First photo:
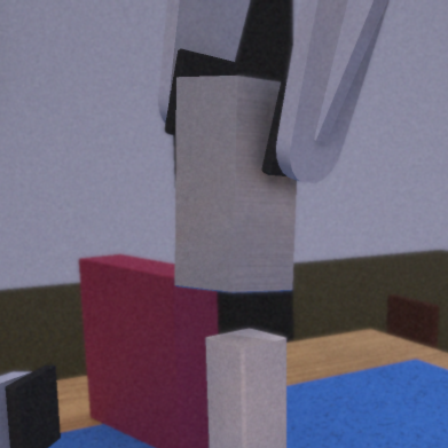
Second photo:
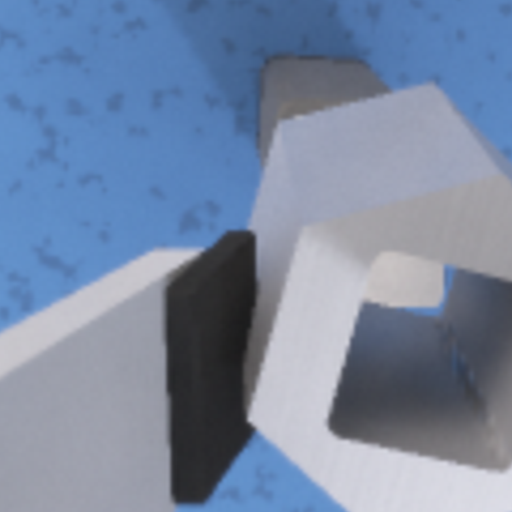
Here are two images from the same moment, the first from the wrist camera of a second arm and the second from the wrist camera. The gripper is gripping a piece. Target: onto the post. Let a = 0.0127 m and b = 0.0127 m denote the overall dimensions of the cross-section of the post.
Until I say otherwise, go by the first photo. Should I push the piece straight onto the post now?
Not yet. Tilt the piece's tail end 2.6 degrees left and 3.2 degrees to the near side, pivoting on its leading end. Twist it 11.9 degrees counterclockwise, as seen from its tail end. Shift the piece 2 mm right and 2 mm to the far side. Then slide it straight on.

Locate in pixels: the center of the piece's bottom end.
(235, 284)

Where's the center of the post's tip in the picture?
(246, 337)

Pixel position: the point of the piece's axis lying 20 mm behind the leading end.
(238, 186)

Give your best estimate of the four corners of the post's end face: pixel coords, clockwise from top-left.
(203, 337), (249, 328), (288, 338), (242, 348)

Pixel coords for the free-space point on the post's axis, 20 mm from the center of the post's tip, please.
(244, 244)

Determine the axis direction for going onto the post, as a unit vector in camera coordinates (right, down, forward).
[-0.01, 0.97, 0.25]

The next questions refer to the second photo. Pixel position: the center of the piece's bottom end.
(388, 229)

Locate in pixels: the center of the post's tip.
(377, 238)

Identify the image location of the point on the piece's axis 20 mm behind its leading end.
(414, 289)

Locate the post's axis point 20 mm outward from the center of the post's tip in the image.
(397, 278)

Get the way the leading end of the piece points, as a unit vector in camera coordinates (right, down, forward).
[-0.22, -0.20, 0.96]

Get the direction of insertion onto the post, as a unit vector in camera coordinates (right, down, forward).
[-0.21, -0.13, 0.97]

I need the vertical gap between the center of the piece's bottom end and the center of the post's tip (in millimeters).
12

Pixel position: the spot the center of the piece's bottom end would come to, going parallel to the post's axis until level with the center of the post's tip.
(377, 209)

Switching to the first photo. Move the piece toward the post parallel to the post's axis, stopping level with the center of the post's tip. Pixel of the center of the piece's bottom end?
(236, 340)
